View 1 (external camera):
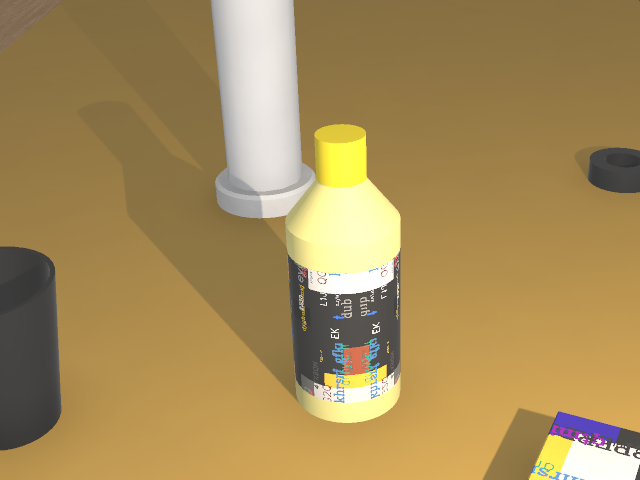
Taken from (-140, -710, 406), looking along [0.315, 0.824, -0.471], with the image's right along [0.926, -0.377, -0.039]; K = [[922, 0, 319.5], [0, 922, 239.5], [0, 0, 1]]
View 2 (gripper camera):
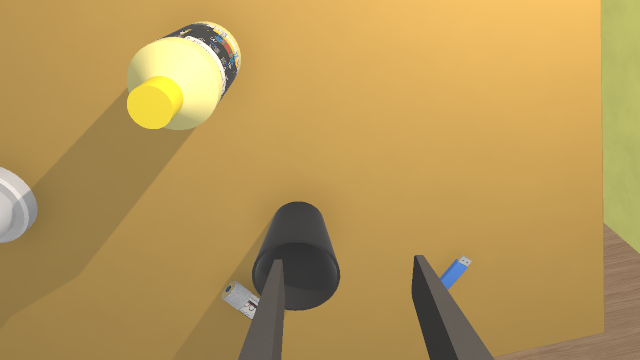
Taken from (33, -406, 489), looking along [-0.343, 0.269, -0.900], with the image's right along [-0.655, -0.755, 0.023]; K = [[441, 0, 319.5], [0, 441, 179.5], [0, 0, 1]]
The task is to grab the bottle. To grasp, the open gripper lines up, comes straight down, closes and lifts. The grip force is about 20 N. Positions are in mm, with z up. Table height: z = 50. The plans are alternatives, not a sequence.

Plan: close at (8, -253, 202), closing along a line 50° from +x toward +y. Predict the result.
The fingers miss it, and close on air.

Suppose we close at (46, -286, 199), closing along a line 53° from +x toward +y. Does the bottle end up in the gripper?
Yes.

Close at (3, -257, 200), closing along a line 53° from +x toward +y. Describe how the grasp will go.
The fingers miss it, and close on air.

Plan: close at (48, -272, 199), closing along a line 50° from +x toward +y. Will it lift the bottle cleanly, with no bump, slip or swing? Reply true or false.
false

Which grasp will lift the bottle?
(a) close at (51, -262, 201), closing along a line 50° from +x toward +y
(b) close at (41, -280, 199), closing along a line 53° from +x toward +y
(b)
